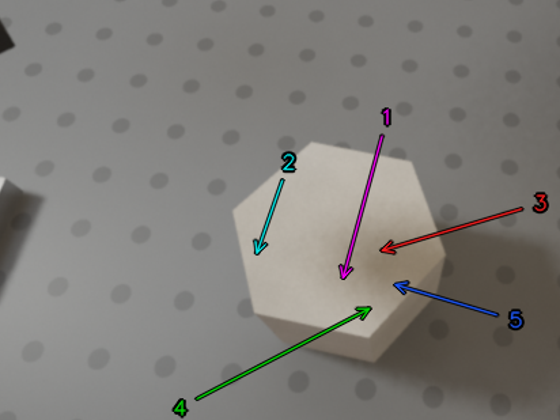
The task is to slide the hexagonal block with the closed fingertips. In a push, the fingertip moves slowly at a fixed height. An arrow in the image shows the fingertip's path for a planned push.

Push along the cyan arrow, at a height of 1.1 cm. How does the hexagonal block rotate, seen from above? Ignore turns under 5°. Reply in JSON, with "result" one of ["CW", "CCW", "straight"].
{"result": "CCW"}
